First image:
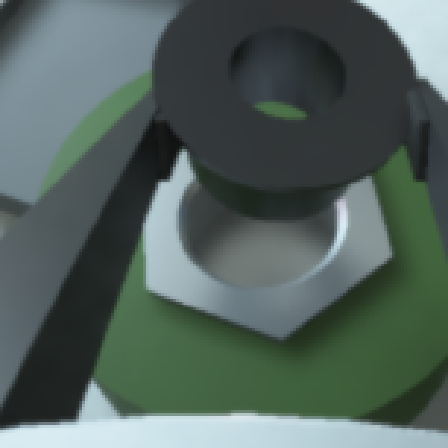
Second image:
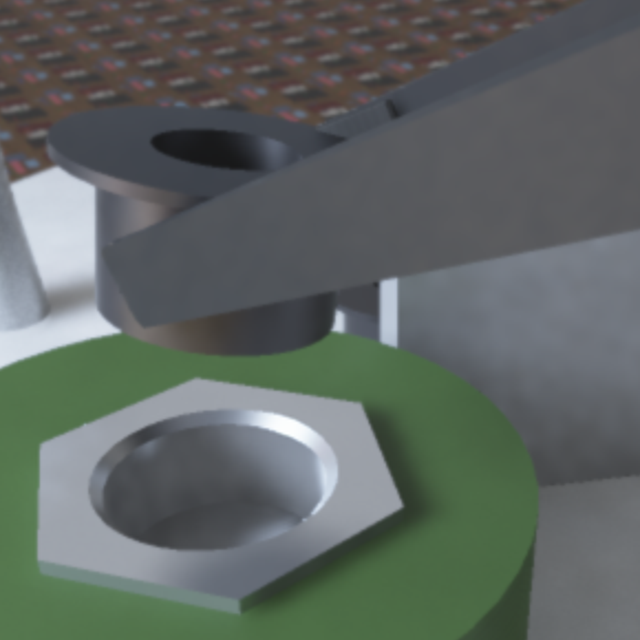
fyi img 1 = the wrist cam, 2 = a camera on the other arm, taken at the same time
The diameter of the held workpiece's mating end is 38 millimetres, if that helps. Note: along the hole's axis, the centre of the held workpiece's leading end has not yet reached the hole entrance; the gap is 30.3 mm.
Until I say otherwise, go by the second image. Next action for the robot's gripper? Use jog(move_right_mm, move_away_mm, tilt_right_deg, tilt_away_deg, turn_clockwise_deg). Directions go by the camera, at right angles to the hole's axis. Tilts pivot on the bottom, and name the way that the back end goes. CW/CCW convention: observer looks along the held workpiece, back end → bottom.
jog(-3.7, -2.6, -9, -4, 0)
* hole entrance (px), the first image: [261, 215]
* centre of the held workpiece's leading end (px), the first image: [273, 144]
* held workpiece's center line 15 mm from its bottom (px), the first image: [281, 102]
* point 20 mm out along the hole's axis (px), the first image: [256, 167]
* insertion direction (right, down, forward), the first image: [0.00, 0.72, 0.70]
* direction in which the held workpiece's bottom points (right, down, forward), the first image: [-0.15, 0.65, 0.75]
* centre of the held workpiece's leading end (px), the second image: [217, 307]
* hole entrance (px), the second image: [214, 474]
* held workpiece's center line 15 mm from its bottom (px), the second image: [223, 215]
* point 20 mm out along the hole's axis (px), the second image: [202, 373]
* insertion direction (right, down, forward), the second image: [0.01, 0.80, 0.60]
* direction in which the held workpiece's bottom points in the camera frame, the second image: [-0.14, 0.85, 0.51]
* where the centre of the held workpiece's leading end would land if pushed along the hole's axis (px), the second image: [234, 463]
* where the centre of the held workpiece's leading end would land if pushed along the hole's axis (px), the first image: [278, 219]
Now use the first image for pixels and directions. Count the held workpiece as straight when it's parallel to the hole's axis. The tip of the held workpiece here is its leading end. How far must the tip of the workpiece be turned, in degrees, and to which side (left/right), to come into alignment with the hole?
8 degrees, right
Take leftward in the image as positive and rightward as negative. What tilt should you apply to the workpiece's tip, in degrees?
-8°
